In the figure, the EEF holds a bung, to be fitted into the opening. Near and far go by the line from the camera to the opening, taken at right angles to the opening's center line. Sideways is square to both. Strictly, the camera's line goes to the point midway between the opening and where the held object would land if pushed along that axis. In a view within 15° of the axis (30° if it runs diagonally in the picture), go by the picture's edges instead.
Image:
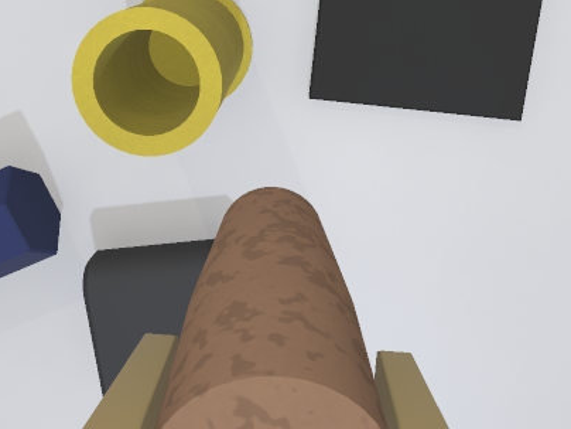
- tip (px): [271, 235]
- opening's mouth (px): [146, 83]
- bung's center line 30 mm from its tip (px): [271, 371]
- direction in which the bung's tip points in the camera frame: [0.01, -0.20, 0.98]
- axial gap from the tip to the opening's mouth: 25.8 mm
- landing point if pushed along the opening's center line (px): [277, 174]
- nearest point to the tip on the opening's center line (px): [103, 120]
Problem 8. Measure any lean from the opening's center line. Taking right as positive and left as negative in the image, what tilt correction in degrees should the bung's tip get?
3°
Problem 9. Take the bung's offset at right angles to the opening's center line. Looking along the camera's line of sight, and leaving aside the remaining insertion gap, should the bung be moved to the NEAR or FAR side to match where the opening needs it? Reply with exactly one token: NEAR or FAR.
NEAR
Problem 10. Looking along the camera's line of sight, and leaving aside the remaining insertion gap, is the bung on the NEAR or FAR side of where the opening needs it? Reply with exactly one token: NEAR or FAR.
FAR
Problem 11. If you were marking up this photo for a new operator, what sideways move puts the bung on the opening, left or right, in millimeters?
Left, 27.7 mm
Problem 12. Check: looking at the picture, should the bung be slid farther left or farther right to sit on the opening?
Farther left
